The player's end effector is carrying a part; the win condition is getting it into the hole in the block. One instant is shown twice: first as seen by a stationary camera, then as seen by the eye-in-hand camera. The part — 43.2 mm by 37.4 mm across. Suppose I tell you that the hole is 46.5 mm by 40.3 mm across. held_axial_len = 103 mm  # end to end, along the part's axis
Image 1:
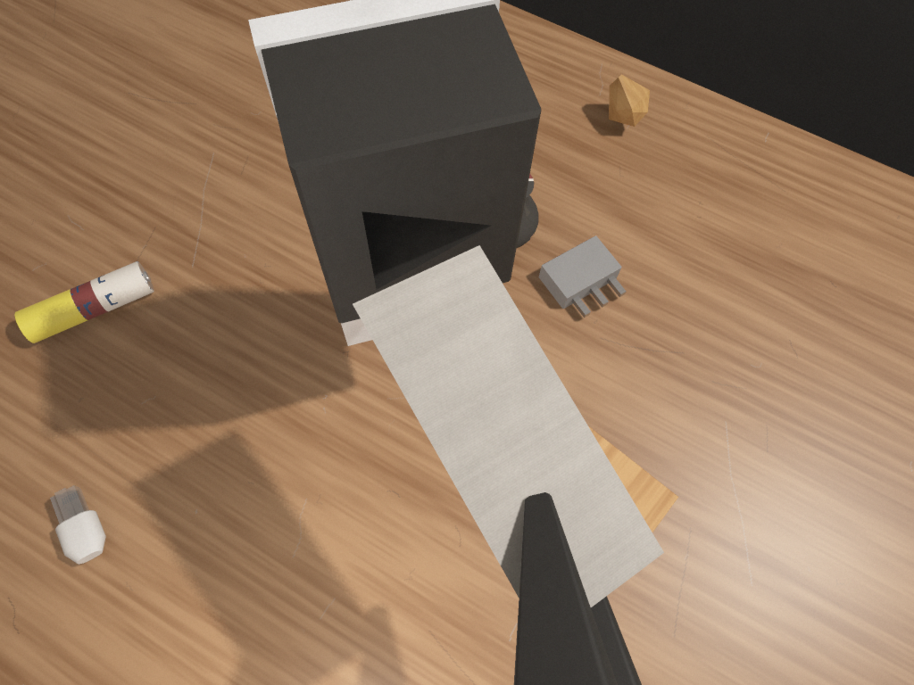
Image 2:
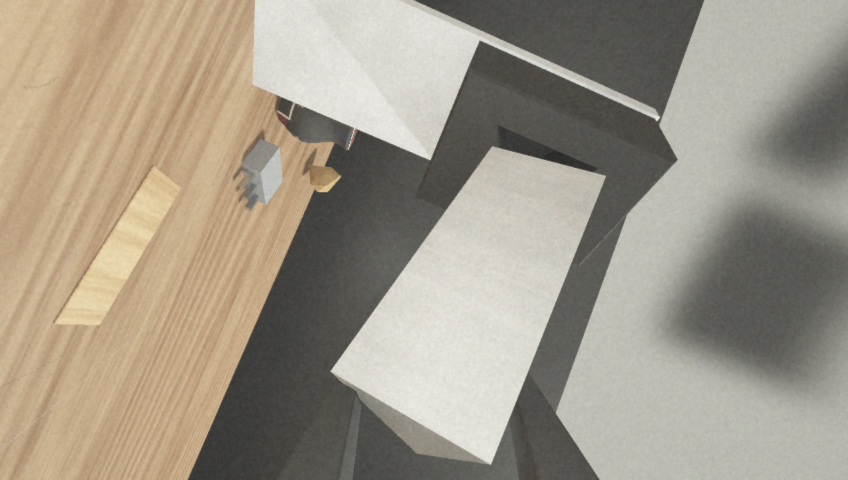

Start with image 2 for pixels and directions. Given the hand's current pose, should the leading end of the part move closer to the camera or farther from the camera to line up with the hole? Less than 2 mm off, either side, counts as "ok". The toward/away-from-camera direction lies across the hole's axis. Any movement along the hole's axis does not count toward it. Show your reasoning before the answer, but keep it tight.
Image 2: leading end at (540, 185), hole at (531, 172)
Image 1: leading end at (410, 289), hole at (411, 244)
Let g be the gap along the axis, d the offset away from image 2's camera, and s the offset to the right in image 2
s ≈ 3.7 mm
In image 2 it looks 5.3 mm out along the axis: 0.5 g + 0.87 d - 0.02 s = 5.3
In image 1 it looks 12.7 mm out along the axis: 0.85 g - 0.2 d - 0.49 s = 12.7
Solving: g = 16.3 mm, d = -3.2 mm
Answer: farther
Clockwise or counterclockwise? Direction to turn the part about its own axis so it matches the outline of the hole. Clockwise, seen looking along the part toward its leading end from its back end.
clockwise
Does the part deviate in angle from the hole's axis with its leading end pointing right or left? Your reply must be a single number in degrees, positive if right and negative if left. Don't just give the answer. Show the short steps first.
Leading end at (540, 185)
50 mm back along its center line: (491, 277)
If it were straight, that would be at (542, 273)
The difference has a component of 51.7 px left
At about 3.25 px/mm, that's 51.7 / 3.25 = 15.9 mm
Its back end leans asin(15.9 / 50) = 19° that way, so its leading end points right
Answer: 19
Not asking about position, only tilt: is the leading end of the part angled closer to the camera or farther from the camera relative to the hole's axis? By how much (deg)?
6 deg closer
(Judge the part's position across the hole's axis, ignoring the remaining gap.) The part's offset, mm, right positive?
3.7 mm
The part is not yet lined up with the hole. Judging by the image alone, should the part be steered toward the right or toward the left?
Toward the left
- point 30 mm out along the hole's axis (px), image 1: (436, 326)
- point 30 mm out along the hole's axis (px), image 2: (531, 212)
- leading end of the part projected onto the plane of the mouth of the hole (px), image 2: (540, 165)
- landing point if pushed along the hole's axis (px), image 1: (396, 245)
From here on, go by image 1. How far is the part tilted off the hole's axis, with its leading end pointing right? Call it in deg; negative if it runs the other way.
-13
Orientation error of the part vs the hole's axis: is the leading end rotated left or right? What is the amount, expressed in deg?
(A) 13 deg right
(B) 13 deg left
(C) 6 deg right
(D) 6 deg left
B
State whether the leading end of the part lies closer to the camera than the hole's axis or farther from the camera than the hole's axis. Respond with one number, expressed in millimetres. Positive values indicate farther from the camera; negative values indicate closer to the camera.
-2.1
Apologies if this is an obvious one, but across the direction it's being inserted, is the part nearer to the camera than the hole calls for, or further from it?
nearer
